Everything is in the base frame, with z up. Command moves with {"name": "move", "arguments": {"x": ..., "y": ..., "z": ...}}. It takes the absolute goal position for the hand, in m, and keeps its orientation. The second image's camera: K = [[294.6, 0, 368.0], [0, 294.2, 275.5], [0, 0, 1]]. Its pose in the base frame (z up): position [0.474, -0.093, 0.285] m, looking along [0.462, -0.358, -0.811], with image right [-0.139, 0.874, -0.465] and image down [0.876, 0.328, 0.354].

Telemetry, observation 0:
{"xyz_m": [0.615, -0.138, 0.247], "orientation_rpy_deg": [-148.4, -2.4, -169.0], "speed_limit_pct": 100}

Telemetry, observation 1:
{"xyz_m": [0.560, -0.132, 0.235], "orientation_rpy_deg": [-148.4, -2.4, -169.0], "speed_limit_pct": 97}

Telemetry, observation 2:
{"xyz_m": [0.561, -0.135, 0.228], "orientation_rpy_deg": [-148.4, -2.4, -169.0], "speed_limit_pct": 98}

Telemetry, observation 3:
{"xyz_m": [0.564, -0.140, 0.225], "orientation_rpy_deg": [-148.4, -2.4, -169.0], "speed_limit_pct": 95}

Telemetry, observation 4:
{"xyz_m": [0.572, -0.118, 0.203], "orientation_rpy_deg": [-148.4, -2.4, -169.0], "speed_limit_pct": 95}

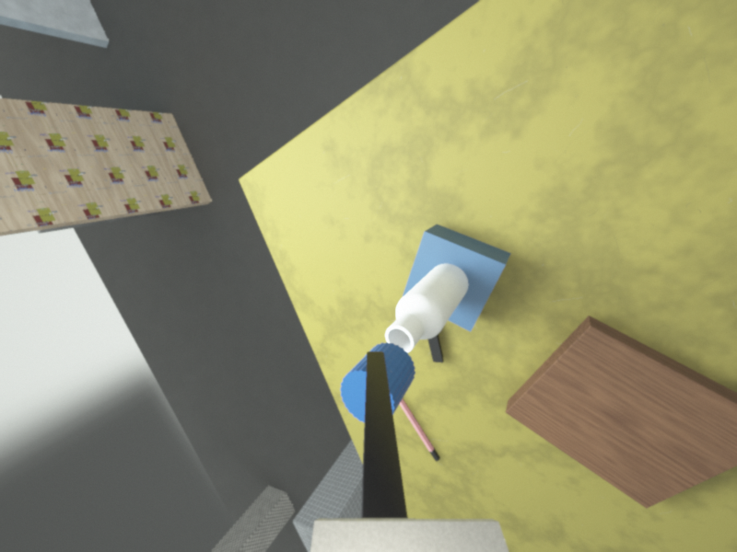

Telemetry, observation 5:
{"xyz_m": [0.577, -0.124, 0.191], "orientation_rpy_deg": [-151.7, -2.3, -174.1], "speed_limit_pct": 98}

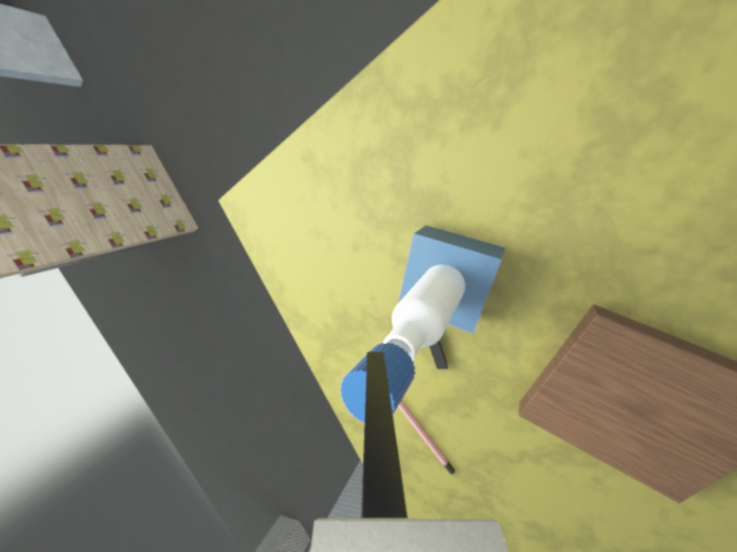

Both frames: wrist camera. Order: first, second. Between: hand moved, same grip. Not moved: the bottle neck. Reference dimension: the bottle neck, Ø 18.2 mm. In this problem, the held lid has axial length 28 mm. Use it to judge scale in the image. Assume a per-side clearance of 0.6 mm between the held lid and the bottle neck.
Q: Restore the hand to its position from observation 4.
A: {"name": "move", "arguments": {"x": 0.572, "y": -0.118, "z": 0.203}}
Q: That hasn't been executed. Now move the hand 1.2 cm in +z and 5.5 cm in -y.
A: {"name": "move", "arguments": {"x": 0.577, "y": -0.179, "z": 0.203}}
